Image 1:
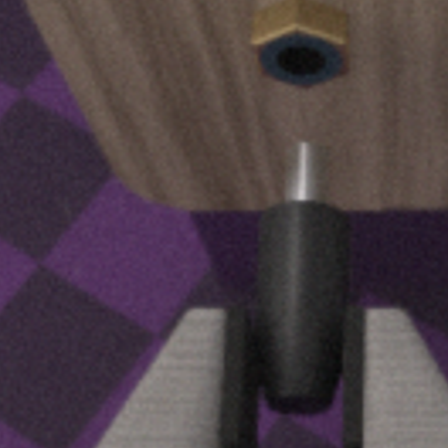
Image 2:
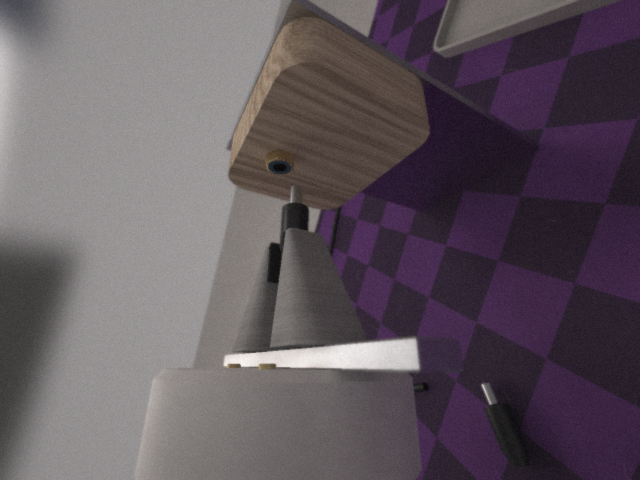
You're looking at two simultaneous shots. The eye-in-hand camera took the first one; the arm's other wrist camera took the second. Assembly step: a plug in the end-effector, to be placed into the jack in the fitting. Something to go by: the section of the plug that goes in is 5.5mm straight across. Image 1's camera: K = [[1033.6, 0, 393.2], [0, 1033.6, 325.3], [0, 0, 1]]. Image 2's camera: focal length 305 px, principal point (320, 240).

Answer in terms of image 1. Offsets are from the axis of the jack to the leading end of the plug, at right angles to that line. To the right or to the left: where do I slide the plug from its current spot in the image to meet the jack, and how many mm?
To the left, 1.4 mm
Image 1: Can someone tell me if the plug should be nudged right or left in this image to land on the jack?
It should be nudged left.
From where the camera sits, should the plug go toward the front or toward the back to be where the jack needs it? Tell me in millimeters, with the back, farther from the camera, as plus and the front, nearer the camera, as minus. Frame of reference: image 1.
-8.1 mm
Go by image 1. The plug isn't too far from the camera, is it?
Yes, it is.
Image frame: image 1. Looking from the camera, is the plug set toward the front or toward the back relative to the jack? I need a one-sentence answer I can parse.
It is set toward the back.
